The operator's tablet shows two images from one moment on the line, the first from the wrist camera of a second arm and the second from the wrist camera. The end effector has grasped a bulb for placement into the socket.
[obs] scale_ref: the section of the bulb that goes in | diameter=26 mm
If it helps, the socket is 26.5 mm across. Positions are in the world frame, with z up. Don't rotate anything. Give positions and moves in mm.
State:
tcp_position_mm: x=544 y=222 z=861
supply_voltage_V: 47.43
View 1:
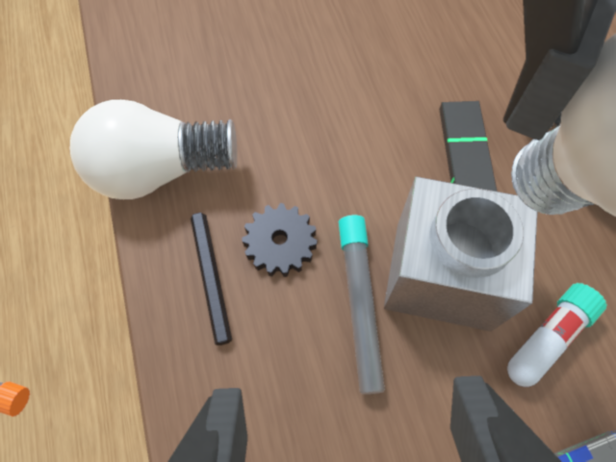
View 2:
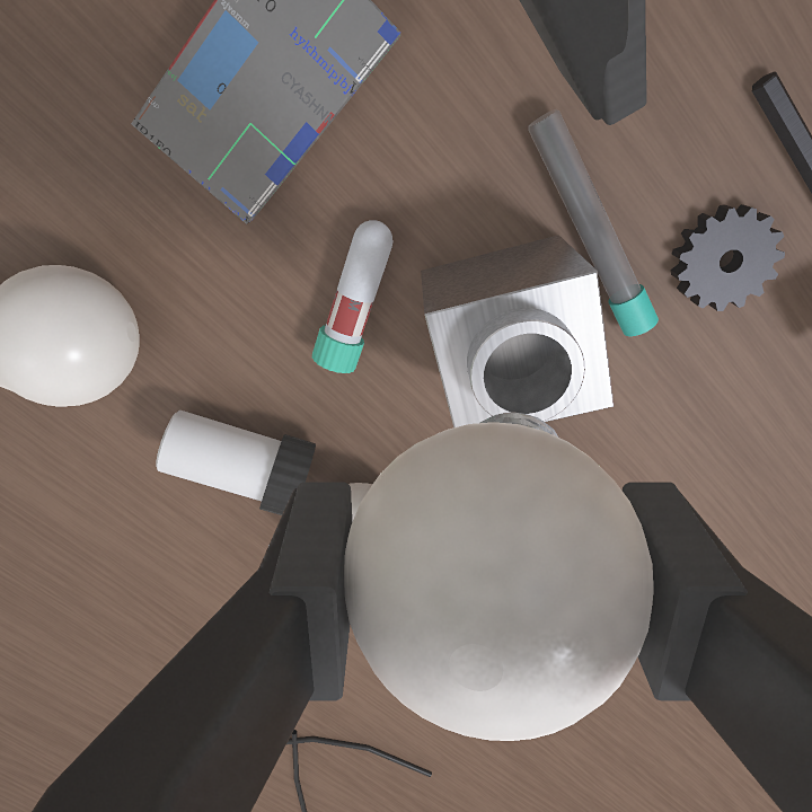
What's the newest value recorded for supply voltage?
47.43 V

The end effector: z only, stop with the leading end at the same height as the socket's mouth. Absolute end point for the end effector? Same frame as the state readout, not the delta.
x=544 y=222 z=824

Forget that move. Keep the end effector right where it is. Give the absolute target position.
x=544 y=222 z=861
